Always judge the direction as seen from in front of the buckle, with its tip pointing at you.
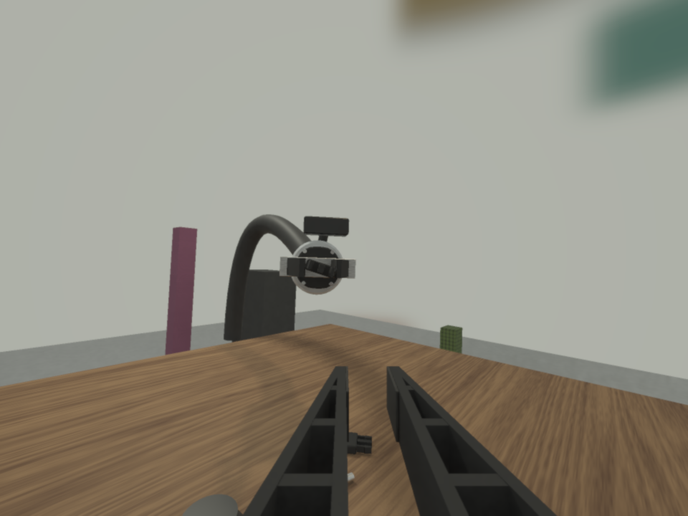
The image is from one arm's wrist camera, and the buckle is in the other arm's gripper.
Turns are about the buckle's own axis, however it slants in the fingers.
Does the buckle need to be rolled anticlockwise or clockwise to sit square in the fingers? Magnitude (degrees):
anticlockwise, 16.4°
